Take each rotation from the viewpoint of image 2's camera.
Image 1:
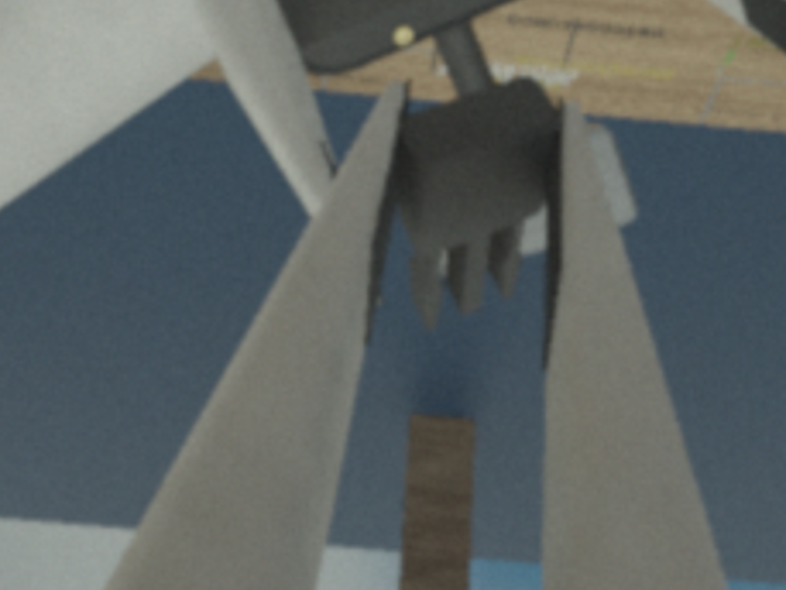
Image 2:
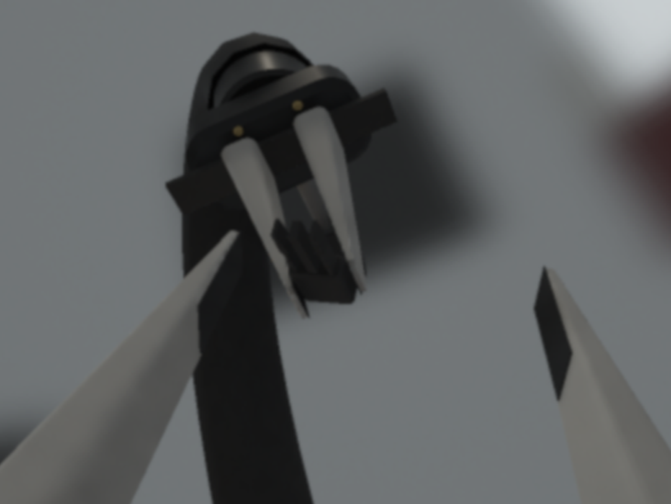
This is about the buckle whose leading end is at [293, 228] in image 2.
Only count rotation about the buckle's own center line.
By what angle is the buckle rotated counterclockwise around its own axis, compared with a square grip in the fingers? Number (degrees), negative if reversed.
-31
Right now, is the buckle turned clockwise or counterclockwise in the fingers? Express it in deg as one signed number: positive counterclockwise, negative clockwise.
-31
